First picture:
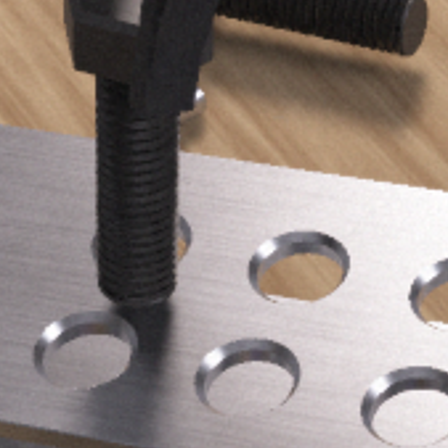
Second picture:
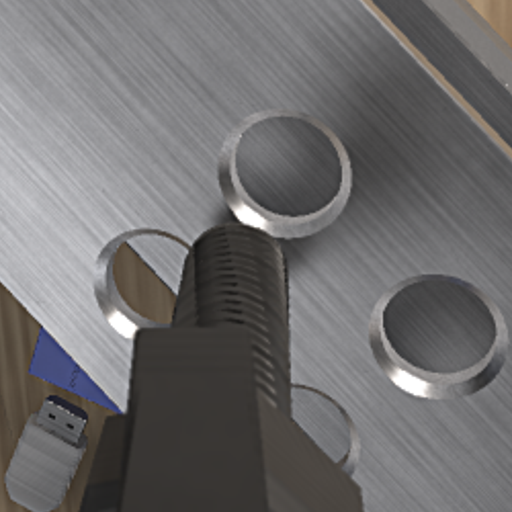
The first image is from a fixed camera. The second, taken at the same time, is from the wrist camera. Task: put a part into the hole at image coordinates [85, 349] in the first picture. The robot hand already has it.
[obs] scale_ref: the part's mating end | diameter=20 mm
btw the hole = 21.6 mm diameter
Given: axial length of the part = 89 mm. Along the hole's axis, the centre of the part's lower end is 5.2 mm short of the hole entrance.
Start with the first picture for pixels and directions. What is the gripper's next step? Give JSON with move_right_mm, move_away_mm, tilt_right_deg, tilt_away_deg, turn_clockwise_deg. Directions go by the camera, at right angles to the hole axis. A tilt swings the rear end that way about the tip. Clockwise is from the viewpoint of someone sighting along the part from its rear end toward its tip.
{"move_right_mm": -16.3, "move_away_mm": -12.3, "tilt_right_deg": -11, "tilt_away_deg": -3, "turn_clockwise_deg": 0}

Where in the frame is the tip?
(137, 283)

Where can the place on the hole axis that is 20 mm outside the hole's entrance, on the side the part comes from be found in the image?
(69, 293)

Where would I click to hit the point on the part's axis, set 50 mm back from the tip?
(137, 123)

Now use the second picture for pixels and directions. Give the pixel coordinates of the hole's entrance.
(152, 288)

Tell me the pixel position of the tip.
(236, 268)

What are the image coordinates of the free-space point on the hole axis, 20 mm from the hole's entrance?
(118, 333)

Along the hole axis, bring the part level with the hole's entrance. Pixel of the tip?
(242, 257)

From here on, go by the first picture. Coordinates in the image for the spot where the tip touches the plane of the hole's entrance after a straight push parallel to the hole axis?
(141, 297)
